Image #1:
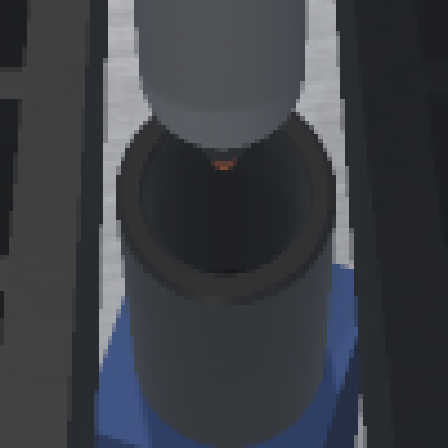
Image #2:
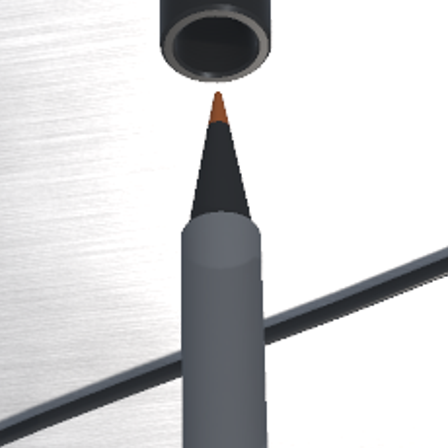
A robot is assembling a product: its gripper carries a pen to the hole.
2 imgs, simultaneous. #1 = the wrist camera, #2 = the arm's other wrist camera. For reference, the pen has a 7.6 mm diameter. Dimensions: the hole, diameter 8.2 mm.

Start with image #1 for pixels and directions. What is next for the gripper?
It's lined up and straight, so push it straight in.
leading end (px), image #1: (223, 163)
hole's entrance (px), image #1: (226, 193)
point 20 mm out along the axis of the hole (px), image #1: (224, 89)
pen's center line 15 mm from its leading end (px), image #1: (222, 82)
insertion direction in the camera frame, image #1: [0.03, 0.41, 0.91]
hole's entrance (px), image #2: (216, 47)
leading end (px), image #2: (217, 94)
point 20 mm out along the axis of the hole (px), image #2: (219, 205)
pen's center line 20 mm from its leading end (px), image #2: (221, 257)
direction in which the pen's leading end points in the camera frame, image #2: [-0.01, -0.88, 0.47]
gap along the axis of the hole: 6 mm
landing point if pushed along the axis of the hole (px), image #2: (217, 47)
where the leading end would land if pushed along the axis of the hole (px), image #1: (224, 193)
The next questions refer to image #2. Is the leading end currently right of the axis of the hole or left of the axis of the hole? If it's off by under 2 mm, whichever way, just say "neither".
neither
